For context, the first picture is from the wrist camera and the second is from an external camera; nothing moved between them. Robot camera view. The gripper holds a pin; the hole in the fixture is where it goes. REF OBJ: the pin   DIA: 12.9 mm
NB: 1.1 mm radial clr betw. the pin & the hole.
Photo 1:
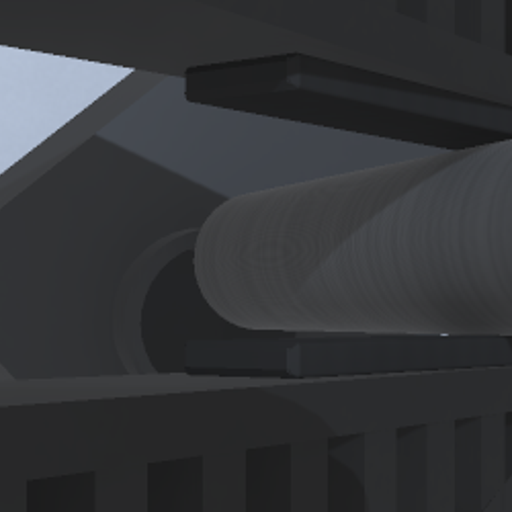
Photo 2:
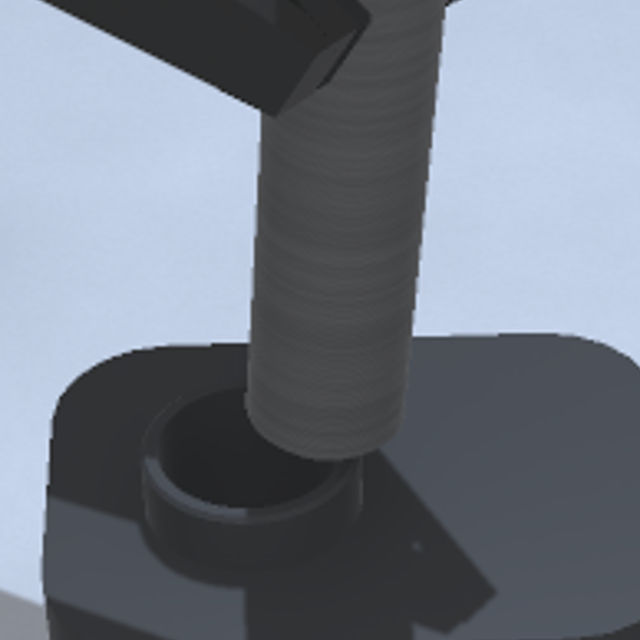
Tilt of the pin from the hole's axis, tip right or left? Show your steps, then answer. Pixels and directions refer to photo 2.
Tip at (324, 418)
30 mm back along its center line: (347, 114)
If it were straight, that would be at (311, 110)
The difference has a component of 36.3 px right
At about 13.37 px/mm, that's 36.3 / 13.37 = 2.7 mm
Its rear end leans asin(2.7 / 30) = 5° that way, so its tip points left
Answer: Left
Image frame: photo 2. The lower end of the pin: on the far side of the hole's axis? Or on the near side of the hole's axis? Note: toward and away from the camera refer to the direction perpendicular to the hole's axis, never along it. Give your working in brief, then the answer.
Photo 2: tip at (324, 418), hole at (250, 446)
Photo 1: tip at (254, 261), hole at (220, 322)
Let g be the gap along the axis, d the offset away from photo 2's camera, and s the offset to the right in photo 2
s ≈ 6.2 mm
In photo 2 it looks 1.9 mm out along the axis: 0.76 g + 0.65 d - 0.01 s = 1.9
In photo 1 it looks 2.0 mm out along the axis: 0.28 g - 0.77 d + 0.58 s = 2.0
Solving: g = 0.6 mm, d = 2.3 mm
Answer: Far side
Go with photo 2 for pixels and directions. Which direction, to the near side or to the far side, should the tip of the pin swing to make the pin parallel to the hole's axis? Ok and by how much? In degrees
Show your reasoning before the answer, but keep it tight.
If it were straight, the pin would be seen about 50° from end-on
It's seen about 49° from end-on
Its rear end leans 50 - 49 = 1° to the near side, so its tip points to the far side
Answer: 1 degree to the near side
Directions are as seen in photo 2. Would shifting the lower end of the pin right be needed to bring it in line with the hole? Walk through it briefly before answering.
Tip at (324, 418), hole at (250, 446)
Gap along the axis ≈ 0.6 mm
Pushed straight in, it lands at (324, 424)
Its miss has a component of 75.5 px right
Scale that way ≈ 12.24 px/mm
Offset = 75.5 / 12.24 = 6.2 mm
Answer: No
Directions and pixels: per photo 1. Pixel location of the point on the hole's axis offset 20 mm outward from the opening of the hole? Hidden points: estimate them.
(289, 335)
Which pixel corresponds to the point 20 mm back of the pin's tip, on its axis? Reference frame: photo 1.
(345, 253)
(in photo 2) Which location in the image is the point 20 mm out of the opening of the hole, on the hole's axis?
(237, 247)
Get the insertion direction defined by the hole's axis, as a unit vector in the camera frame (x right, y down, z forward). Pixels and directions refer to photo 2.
[0.01, 0.71, 0.71]
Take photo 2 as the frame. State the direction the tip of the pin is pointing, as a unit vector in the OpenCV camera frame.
[-0.08, 0.70, 0.71]
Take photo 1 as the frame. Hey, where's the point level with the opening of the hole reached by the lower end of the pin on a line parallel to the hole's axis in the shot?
(252, 261)
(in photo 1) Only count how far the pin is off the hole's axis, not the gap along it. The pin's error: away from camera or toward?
Away from the camera.
